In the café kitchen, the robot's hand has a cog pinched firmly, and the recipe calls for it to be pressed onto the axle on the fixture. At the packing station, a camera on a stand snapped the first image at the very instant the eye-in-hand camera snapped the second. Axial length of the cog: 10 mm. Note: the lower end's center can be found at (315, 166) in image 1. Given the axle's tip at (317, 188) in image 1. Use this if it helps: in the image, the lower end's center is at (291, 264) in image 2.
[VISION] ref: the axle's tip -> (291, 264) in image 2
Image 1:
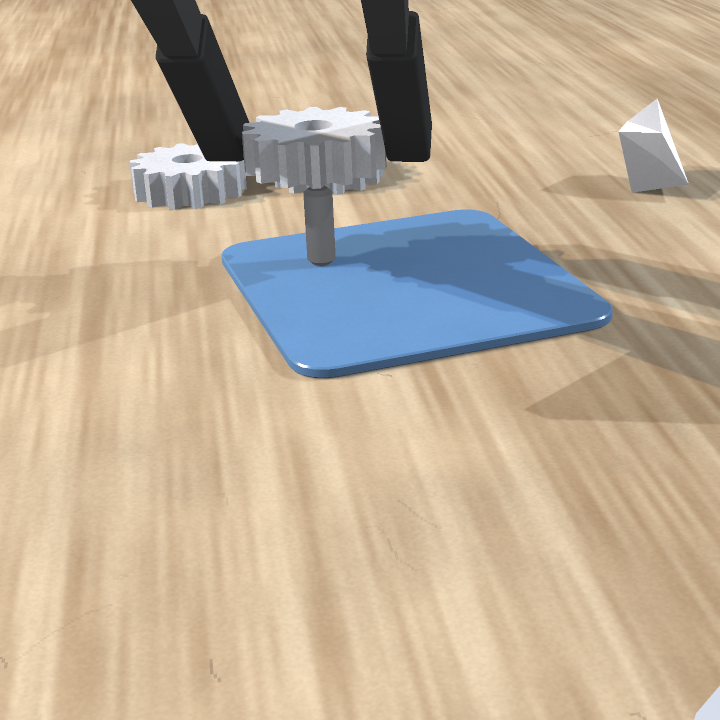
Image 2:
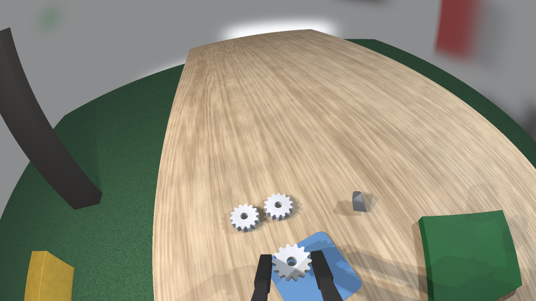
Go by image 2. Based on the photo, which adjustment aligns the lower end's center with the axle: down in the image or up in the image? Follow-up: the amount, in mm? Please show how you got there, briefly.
Lower end at (291, 264), axle at (291, 264)
Gap along the axis ≈ 5.6 mm
Pushed straight on, it lands at (291, 265)
Its miss has a component of 1.0 px down in the image
Scale that way ≈ 1.02 px/mm
Offset = 1.0 / 1.02 = 1.0 mm
=> Up, 1.0 mm
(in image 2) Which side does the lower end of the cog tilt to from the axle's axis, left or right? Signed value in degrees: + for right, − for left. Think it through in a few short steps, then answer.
Lower end at (291, 264)
10 mm back along its center line: (291, 261)
If it were straight, that would be at (291, 261)
The difference has a component of 0.0 px right
At about 1.21 px/mm, that's 0.0 / 1.21 = 0.0 mm
Its upper end leans asin(0.0 / 10) = 0° that way
=> 0
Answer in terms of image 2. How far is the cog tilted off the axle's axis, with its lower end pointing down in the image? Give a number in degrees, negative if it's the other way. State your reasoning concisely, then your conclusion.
Lower end at (291, 264)
10 mm back along its center line: (291, 261)
If it were straight, that would be at (291, 261)
The difference has a component of 0.0 px down in the image
At about 1.1 px/mm, that's 0.0 / 1.1 = 0.0 mm
Its upper end leans asin(0.0 / 10) = 0° that way
=> 0
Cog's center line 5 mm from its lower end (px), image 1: (314, 145)
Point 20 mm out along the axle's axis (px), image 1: (313, 104)
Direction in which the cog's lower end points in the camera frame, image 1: [0.04, 0.90, 0.44]
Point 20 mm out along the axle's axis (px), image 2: (291, 258)
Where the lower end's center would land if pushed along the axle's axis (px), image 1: (317, 189)
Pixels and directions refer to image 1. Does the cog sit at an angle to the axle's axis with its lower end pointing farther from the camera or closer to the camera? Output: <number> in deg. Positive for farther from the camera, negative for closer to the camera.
0
